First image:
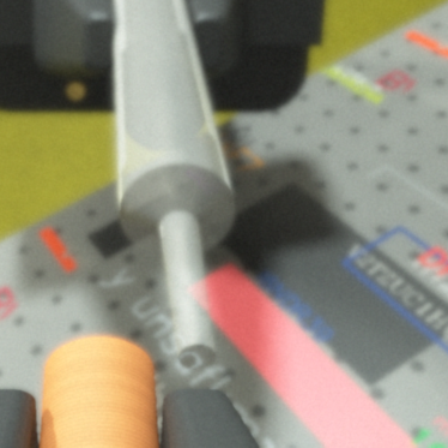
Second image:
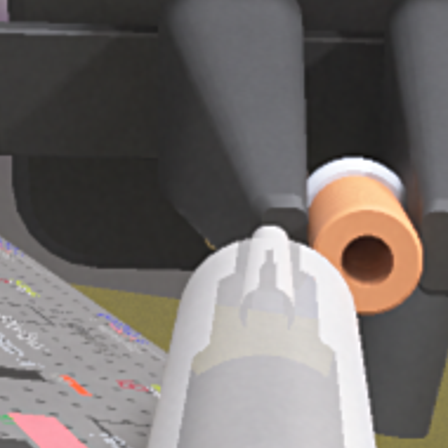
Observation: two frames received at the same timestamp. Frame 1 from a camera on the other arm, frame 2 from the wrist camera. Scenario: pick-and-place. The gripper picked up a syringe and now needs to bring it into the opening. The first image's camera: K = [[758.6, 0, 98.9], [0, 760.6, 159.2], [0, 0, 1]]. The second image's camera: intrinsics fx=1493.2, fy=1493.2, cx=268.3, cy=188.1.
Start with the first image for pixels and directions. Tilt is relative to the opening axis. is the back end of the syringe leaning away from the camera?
yes
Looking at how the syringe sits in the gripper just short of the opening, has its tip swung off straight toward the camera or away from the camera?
Its tip has swung 5° toward the camera.
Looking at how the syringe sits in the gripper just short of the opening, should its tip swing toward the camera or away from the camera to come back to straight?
Its tip should swing 5° away from the camera.
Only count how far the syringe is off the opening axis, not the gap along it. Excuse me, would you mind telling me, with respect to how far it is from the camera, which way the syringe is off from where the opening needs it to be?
Too near the camera
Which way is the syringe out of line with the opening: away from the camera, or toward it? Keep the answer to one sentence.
It is out of line toward the camera.
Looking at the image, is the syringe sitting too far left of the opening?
No
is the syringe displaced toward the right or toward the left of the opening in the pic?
toward the right
